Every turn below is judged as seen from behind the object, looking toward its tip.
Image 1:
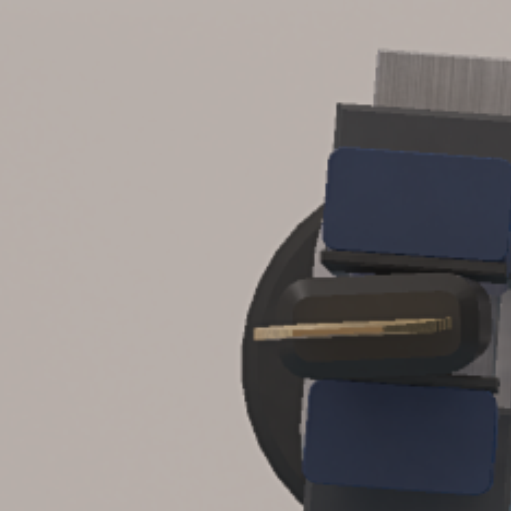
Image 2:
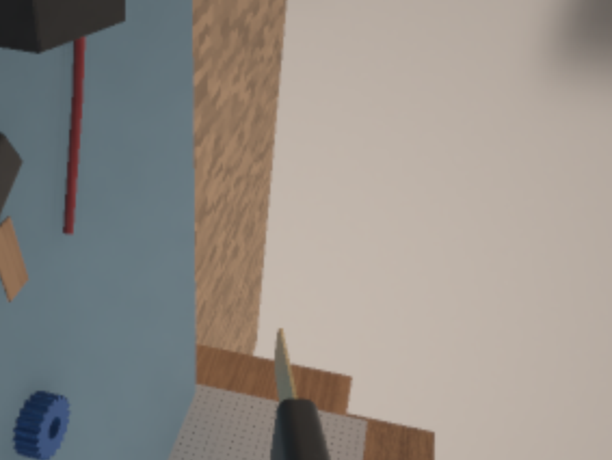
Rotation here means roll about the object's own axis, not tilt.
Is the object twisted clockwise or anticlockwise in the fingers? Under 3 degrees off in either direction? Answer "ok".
Clockwise
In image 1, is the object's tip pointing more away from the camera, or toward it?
Toward
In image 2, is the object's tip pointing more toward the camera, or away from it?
Away
